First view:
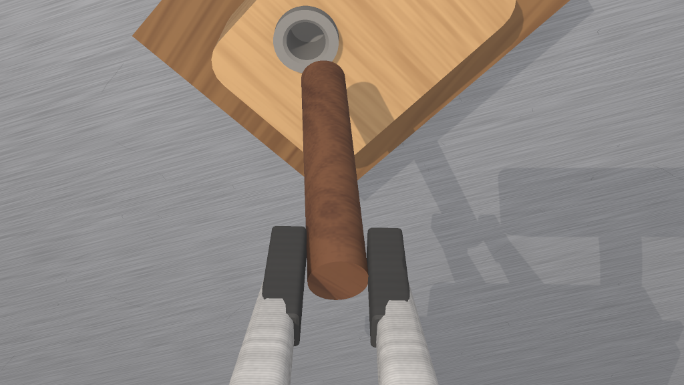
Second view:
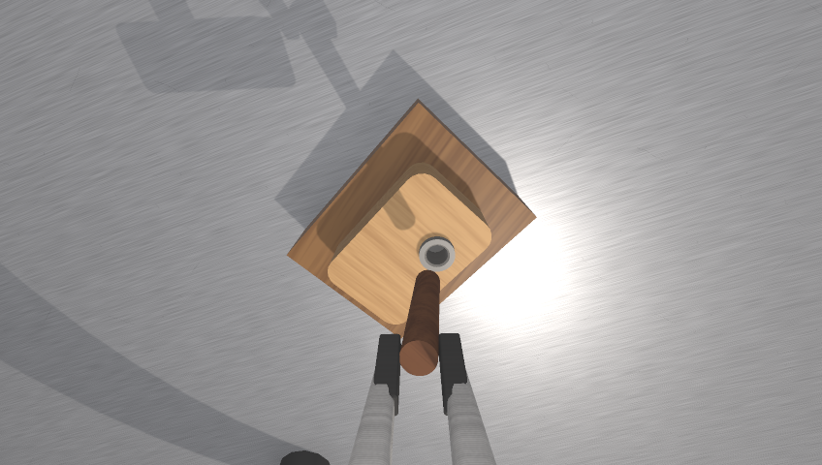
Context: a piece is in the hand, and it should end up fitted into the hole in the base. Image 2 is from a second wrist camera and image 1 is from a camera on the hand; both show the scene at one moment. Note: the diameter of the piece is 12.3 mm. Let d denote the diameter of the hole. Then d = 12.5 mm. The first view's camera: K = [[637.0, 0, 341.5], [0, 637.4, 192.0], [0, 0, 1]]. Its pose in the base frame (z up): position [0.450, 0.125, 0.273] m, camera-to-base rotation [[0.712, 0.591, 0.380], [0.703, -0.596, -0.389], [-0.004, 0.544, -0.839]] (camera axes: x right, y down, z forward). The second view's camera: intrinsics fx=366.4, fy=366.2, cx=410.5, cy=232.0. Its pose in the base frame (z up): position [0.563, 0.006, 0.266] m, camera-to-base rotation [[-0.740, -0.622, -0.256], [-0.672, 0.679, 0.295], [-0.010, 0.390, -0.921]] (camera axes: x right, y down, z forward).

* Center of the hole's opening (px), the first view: (305, 42)
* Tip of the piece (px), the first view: (323, 79)
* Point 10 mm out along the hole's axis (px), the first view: (304, 53)
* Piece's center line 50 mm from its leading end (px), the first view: (332, 206)
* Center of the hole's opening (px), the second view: (437, 255)
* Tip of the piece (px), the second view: (427, 281)
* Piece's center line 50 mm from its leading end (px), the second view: (422, 327)
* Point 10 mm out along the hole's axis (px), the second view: (438, 264)
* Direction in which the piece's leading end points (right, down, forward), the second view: [0.08, -0.21, 0.97]
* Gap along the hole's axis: 28.8 mm
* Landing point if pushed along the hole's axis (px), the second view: (426, 255)
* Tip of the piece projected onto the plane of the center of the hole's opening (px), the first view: (325, 43)
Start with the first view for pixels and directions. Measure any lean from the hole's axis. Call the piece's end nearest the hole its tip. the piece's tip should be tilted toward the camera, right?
no
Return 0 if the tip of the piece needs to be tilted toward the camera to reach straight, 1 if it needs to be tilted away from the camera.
1
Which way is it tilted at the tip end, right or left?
left
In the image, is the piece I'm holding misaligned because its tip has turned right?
No
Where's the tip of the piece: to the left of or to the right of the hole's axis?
Right
